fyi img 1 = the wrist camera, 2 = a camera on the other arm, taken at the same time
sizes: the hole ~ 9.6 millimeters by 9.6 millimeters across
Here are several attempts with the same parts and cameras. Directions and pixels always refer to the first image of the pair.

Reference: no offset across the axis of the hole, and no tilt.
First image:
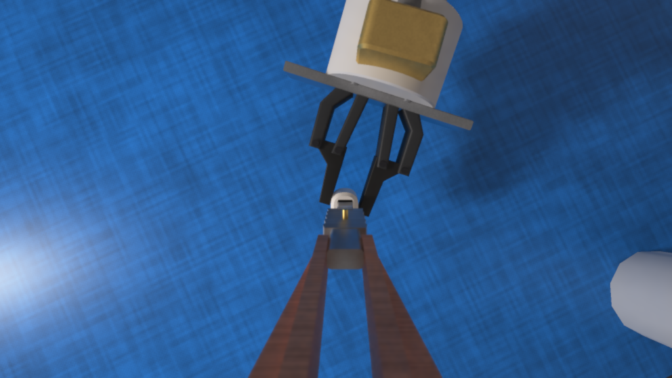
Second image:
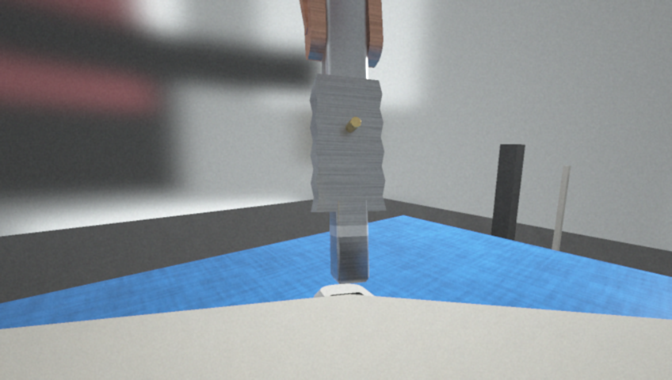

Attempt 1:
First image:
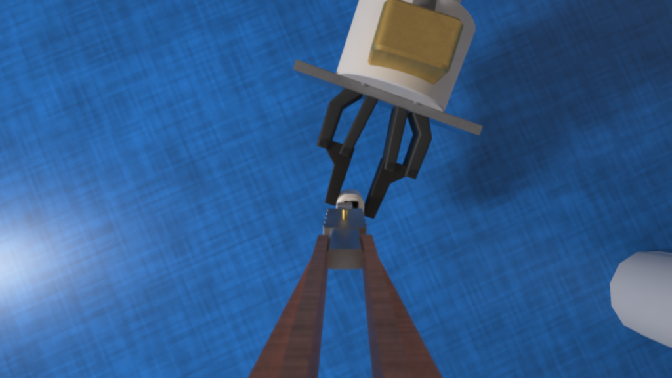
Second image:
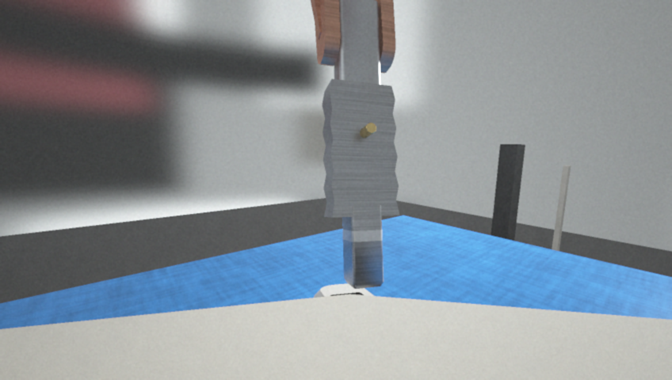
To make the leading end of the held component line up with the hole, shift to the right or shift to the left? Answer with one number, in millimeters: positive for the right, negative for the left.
4.0

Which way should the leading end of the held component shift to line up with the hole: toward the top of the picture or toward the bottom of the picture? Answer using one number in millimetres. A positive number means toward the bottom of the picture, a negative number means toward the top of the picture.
0.5

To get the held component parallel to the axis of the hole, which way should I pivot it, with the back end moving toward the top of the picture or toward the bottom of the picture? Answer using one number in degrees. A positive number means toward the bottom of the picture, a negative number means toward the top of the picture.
0.1

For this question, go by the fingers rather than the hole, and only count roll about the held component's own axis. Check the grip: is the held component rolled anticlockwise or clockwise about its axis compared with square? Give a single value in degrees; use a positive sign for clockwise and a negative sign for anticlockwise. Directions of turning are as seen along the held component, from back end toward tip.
0.0

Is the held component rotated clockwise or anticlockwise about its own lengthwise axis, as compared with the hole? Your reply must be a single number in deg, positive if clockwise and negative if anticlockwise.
-1.7
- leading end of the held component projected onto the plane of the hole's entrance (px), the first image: (344, 207)
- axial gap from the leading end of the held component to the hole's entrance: 3.7 mm

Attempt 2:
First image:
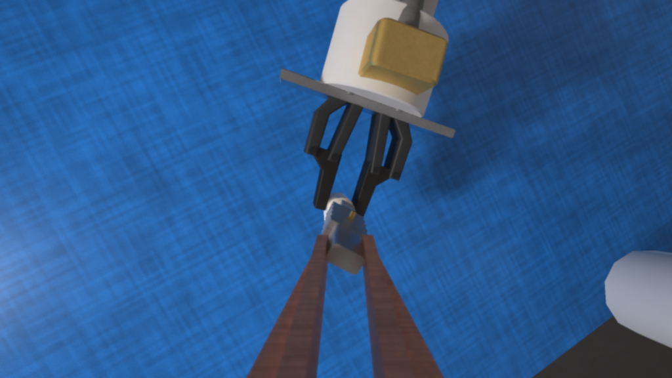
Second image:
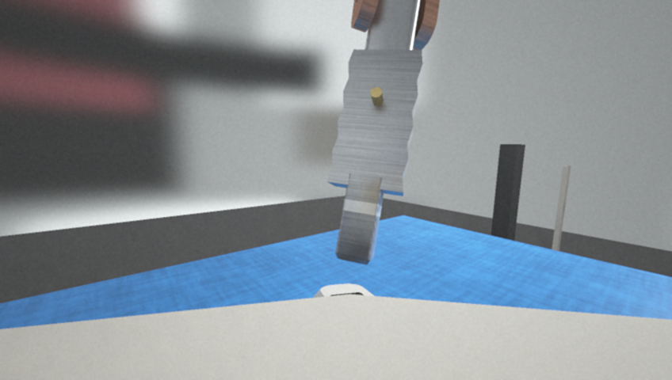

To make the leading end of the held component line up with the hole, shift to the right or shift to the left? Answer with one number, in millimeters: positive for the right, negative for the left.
-0.1

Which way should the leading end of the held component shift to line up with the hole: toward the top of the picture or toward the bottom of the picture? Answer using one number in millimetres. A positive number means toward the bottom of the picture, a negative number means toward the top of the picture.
5.1

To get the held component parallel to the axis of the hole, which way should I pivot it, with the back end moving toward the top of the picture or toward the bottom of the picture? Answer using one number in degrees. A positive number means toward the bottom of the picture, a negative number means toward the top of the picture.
1.7

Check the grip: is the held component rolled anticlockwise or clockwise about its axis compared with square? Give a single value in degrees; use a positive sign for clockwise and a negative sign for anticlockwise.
28.8

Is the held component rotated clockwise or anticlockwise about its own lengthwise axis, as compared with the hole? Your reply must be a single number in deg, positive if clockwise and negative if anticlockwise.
28.8
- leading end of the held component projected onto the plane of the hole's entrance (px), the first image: (341, 204)
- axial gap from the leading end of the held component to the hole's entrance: 11.5 mm
